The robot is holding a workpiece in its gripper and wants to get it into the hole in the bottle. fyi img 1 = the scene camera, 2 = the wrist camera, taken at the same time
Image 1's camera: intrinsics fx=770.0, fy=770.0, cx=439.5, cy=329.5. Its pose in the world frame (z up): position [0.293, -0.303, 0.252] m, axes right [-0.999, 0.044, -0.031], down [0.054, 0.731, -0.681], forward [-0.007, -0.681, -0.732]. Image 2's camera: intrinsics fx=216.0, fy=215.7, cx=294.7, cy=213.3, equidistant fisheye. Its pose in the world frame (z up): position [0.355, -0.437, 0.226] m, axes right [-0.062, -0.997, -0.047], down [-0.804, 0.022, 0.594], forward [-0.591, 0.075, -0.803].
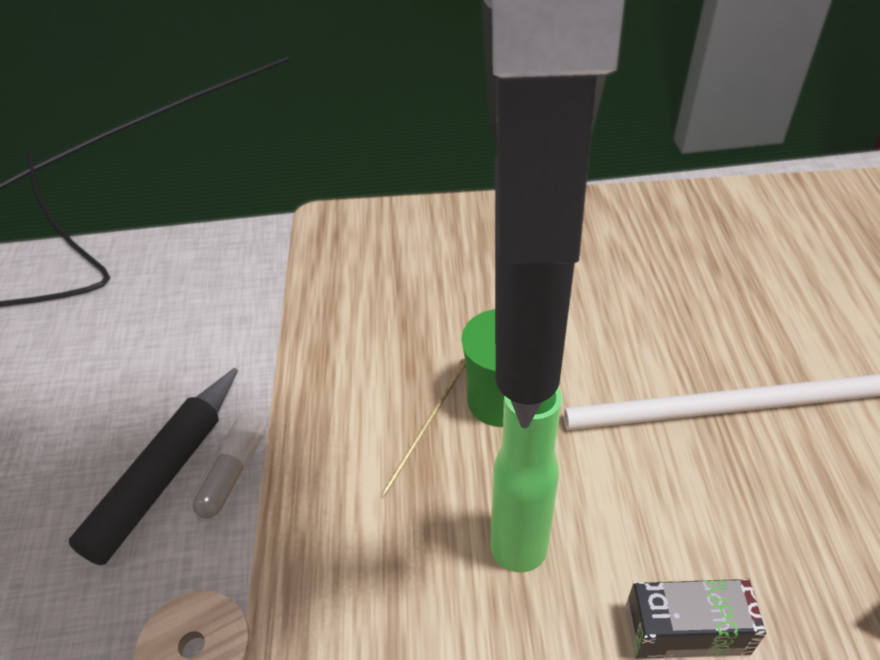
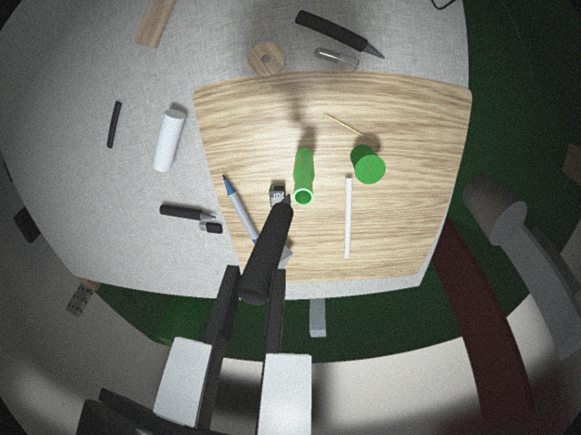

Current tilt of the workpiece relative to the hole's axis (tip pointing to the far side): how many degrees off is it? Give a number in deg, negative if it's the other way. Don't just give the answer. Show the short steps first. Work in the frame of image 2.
If it were straight, the workpiece would be seen about 32° from end-on
It's seen about 32° from end-on
Its tail end leans 32 - 32 = 0°
Answer: 0
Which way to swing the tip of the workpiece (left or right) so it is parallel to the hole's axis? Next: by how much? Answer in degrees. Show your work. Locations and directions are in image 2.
Tip at (289, 194)
50 mm back along its center line: (272, 238)
If it were straight, that would be at (282, 240)
The difference has a component of 10.4 px left
At about 1.75 px/mm, that's 10.4 / 1.75 = 5.9 mm
Its tail end leans asin(5.9 / 50) = 7° that way, so its tip points right
Answer: left, 7°
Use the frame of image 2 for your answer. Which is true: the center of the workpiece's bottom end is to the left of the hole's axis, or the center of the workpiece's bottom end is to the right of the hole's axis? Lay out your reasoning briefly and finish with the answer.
Tip at (289, 194), hole at (303, 197)
Gap along the axis ≈ 1.6 mm
Pushed straight in, it lands at (289, 193)
Its miss has a component of 14.3 px left
Scale that way ≈ 1.31 px/mm
Offset = 14.3 / 1.31 = 10.9 mm
Answer: left
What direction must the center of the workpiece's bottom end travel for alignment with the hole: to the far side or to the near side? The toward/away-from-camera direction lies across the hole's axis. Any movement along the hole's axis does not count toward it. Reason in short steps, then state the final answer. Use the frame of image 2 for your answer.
Image 2: tip at (289, 194), hole at (303, 197)
Image 1: tip at (524, 424), hole at (533, 395)
Let g be the gap along the axis, d the offset away from image 2's camera, and s the offset to the right in image 2
s ≈ -10.9 mm
In image 2 it looks -1.6 mm out along the axis: 0.53 g + 0.85 d + 0.05 s = -1.6
In image 1 it looks -1.5 mm across the axis (right is positive): 1.0 d - 0.07 s = -1.5
Solving: g = 1.6 mm, d = -2.3 mm
Answer: far side
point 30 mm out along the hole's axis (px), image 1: (540, 319)
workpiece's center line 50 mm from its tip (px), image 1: (531, 307)
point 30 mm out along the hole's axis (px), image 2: (302, 221)
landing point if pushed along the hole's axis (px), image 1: (524, 428)
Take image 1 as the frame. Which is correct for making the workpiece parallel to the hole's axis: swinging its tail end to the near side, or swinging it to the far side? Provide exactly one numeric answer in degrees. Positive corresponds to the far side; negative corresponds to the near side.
+7
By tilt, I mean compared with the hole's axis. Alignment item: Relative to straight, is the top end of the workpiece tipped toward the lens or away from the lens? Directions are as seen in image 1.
The top end is tipped 7° toward the lens.
